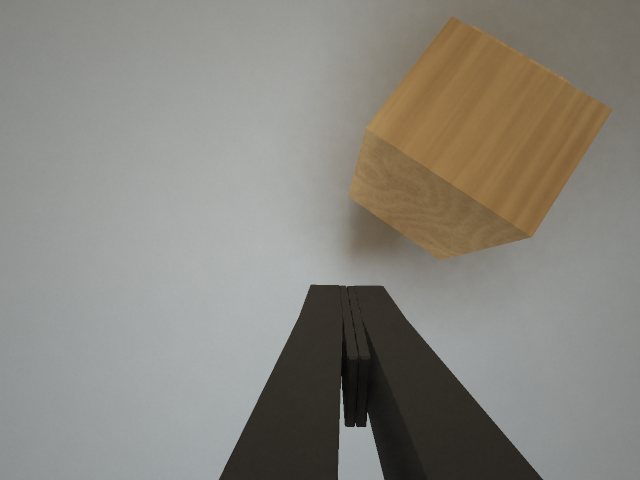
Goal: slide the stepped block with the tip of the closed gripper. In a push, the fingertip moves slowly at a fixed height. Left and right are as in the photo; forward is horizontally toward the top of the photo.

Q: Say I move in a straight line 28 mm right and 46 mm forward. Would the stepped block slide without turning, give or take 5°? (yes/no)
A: yes

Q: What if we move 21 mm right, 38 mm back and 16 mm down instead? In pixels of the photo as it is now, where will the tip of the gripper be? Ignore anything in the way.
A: (399, 410)

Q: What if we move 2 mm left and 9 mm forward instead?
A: (340, 282)

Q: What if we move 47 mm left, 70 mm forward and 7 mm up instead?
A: (214, 112)

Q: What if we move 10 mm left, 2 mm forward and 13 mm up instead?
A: (316, 307)

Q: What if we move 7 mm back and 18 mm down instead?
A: (342, 326)

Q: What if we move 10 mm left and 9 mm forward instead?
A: (315, 285)
